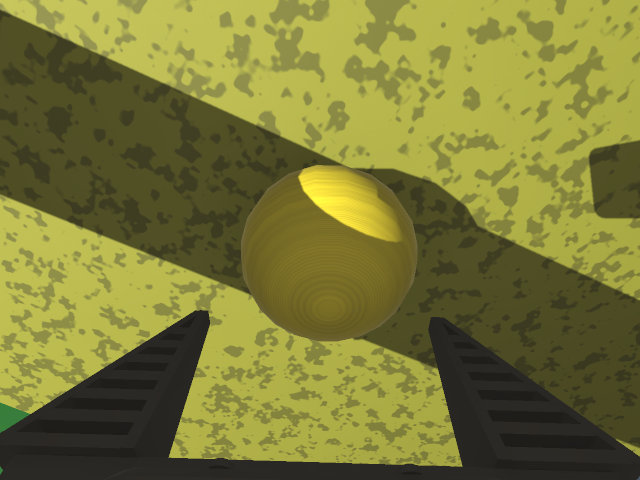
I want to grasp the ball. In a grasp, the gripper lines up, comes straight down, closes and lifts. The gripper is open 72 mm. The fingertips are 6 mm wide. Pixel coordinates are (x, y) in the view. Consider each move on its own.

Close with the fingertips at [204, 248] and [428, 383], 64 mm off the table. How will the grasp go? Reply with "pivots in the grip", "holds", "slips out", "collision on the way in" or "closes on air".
closes on air

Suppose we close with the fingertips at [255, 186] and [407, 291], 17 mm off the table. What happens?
It's held firmly, and lifts cleanly.

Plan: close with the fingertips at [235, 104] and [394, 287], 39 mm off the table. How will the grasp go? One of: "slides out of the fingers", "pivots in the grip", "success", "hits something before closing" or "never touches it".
hits something before closing

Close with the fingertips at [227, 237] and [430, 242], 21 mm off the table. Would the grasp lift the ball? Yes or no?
Yes

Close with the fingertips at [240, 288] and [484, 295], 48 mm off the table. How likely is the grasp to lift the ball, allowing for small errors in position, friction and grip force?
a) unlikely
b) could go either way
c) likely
a

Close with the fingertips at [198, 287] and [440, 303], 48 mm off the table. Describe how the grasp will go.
It slips out of the fingers as they lift.
